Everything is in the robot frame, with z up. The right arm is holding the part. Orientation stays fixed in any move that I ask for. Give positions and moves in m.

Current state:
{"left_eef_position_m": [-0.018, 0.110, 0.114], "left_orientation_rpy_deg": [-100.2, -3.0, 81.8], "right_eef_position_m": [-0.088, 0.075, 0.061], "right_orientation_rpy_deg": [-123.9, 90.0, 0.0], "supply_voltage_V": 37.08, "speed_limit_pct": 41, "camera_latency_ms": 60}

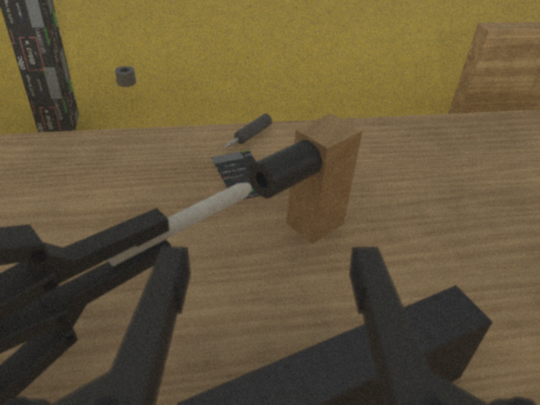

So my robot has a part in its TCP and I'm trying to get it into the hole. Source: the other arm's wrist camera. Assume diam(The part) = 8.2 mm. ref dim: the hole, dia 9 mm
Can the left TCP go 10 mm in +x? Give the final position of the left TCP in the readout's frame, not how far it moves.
[-0.008, 0.110, 0.114]
